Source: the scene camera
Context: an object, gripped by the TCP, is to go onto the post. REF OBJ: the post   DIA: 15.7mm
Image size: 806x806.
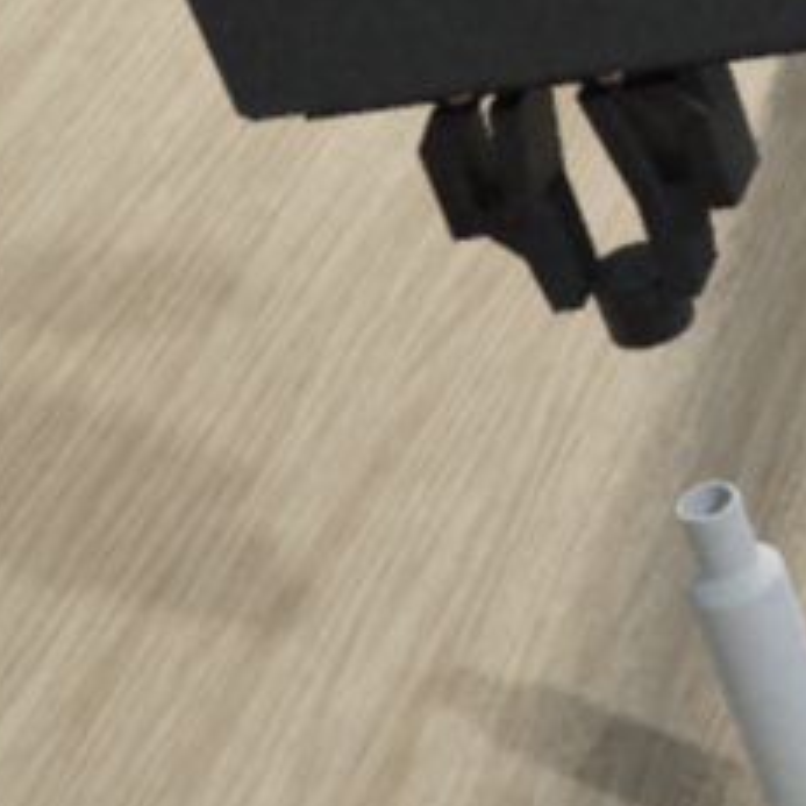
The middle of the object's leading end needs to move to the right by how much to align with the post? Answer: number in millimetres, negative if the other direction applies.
-2.3
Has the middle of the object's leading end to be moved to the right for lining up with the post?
No
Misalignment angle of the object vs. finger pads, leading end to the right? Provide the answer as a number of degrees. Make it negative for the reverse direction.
1
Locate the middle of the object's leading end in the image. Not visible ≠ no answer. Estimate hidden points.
(653, 323)
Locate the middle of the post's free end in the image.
(706, 501)
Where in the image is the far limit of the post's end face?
(700, 484)
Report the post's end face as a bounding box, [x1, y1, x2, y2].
[675, 481, 737, 521]
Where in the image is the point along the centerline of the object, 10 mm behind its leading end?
(638, 287)
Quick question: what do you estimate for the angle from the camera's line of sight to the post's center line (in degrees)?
57
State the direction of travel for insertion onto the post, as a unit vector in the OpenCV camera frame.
[0.25, 0.76, 0.60]
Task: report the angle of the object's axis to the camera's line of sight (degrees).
59
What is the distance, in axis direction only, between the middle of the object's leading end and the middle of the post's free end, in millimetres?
51.2
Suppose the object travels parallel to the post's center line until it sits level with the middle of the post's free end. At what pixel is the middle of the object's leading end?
(716, 500)
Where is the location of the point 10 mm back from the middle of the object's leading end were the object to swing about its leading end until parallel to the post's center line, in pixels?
(639, 286)
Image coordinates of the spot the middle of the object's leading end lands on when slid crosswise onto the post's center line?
(642, 324)
